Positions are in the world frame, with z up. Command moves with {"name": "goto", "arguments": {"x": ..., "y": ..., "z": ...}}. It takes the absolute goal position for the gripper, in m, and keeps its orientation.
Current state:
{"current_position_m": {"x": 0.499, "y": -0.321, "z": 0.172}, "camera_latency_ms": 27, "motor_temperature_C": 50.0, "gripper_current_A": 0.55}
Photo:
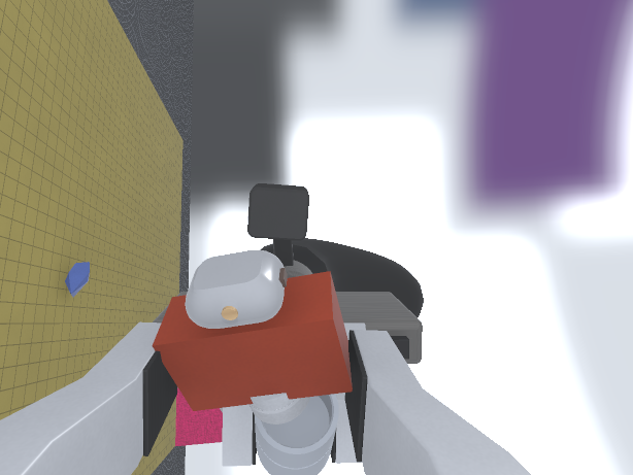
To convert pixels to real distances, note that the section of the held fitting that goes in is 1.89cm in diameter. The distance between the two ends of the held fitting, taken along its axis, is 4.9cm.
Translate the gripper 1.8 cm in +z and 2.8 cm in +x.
{"name": "goto", "arguments": {"x": 0.527, "y": -0.321, "z": 0.190}}
